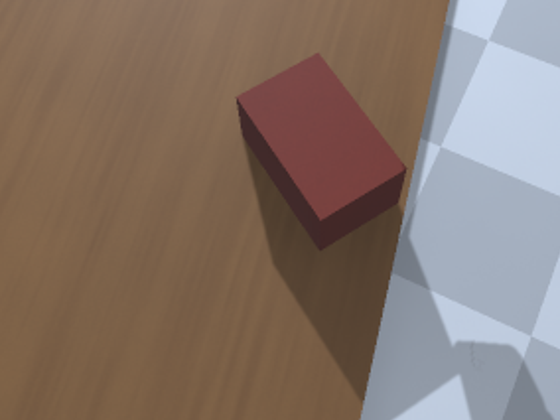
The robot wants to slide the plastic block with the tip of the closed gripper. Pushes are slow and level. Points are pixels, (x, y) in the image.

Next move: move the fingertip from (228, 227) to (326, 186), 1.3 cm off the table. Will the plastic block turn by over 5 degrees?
Yes
